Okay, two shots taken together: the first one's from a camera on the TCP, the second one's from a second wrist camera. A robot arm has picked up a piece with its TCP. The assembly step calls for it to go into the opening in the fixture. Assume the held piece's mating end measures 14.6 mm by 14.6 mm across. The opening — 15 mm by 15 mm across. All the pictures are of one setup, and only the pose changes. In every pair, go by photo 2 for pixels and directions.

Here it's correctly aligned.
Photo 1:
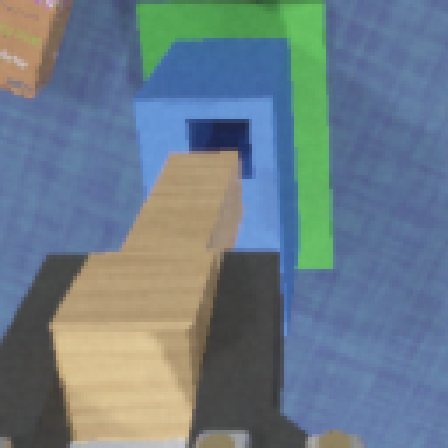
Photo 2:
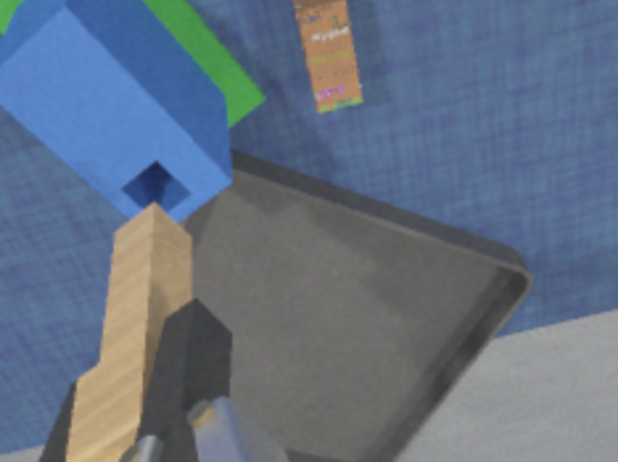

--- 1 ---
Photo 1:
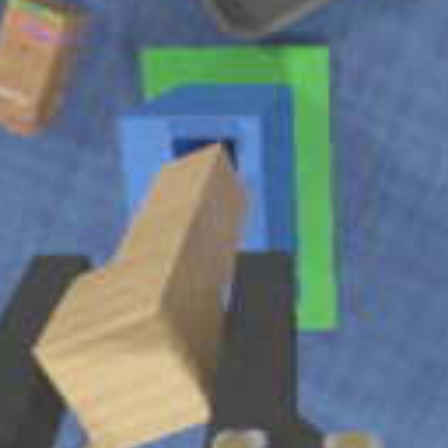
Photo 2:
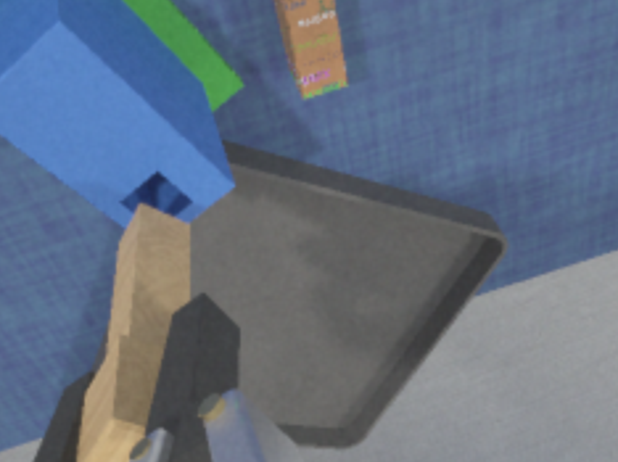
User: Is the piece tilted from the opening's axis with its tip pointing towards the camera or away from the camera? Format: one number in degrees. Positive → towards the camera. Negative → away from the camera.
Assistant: -5.3
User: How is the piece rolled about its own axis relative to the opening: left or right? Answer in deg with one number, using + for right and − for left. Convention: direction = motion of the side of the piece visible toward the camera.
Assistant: -21.6
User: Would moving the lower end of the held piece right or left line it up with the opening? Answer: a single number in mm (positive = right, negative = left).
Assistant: 2
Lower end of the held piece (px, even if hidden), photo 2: (154, 231)
